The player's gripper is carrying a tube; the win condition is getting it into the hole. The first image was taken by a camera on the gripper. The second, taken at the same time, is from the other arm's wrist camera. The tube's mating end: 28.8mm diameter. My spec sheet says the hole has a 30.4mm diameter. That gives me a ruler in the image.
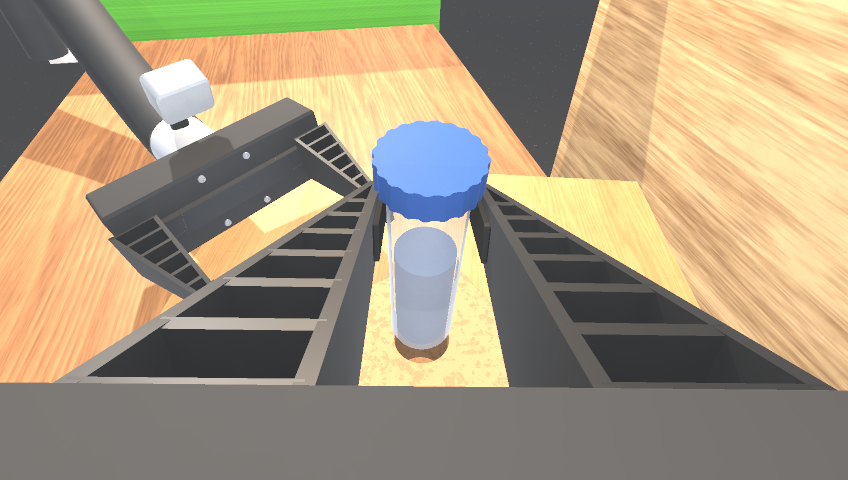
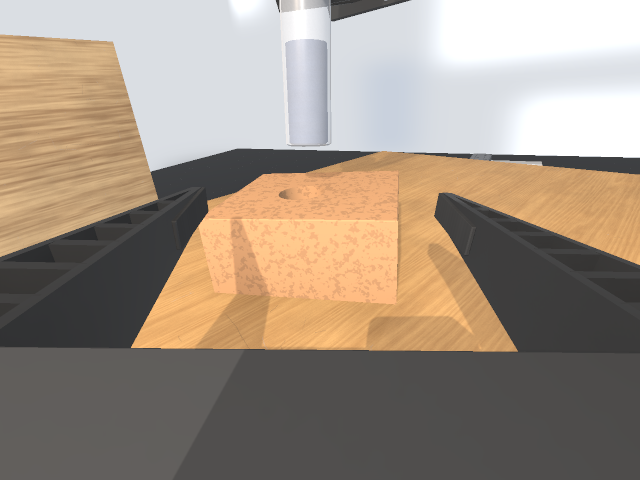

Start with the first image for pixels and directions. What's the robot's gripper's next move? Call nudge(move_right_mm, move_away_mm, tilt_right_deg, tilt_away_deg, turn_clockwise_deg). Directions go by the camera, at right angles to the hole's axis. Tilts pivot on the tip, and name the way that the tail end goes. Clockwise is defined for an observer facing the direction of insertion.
nudge(0.5, 9.7, -1, 6, 0)
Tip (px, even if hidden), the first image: [421, 322]
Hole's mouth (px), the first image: [421, 338]
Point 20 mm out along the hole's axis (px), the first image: [422, 317]
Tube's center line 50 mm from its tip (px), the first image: [424, 261]
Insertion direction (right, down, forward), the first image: [-0.02, 0.71, 0.70]
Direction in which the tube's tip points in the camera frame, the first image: [-0.03, 0.64, 0.77]
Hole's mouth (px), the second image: [301, 192]
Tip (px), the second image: [308, 145]
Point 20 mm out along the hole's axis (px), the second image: [298, 162]
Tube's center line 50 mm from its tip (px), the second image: [306, 57]
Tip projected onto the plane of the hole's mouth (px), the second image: [312, 188]
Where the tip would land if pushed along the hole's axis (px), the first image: [420, 353]
